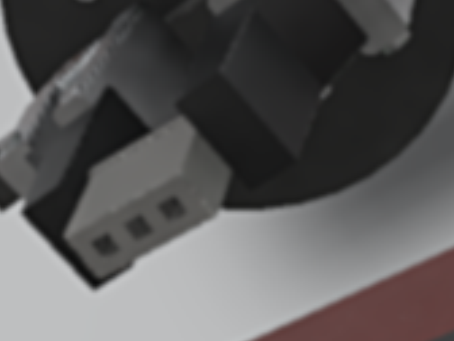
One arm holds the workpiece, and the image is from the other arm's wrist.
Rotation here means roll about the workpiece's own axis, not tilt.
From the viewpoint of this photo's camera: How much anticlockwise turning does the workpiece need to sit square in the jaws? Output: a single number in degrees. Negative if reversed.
4

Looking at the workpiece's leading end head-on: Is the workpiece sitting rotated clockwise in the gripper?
yes

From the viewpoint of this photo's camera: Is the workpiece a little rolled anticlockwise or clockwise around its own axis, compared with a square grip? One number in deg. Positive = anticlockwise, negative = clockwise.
-4

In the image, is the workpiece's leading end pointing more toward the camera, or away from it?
toward

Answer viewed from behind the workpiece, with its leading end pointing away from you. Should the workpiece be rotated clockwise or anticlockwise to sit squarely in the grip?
clockwise
